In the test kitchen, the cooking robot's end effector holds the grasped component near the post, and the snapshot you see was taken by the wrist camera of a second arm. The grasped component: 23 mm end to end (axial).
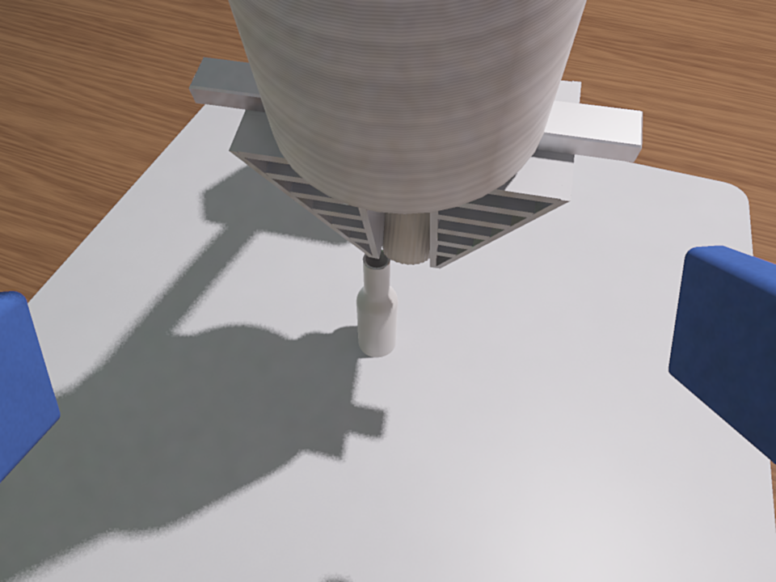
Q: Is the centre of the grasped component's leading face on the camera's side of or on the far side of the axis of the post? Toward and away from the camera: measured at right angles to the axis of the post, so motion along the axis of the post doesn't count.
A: camera's side

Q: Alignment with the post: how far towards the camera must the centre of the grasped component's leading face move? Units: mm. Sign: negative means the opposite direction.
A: -6.8

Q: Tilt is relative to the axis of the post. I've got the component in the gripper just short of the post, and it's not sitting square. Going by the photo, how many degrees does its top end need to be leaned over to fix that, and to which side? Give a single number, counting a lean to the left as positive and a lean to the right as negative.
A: 4°

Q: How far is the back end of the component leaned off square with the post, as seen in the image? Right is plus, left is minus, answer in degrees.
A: 4°
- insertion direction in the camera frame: [-0.01, 0.59, 0.81]
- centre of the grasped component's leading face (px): [407, 249]

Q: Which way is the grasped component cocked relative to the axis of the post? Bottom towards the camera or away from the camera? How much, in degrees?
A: towards, 13°
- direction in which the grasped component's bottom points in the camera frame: [-0.08, 0.76, 0.65]
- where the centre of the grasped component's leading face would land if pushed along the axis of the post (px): [405, 273]
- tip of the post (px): [376, 258]
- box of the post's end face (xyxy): [362, 248, 390, 269]
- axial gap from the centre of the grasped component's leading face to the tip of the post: 13.7 mm
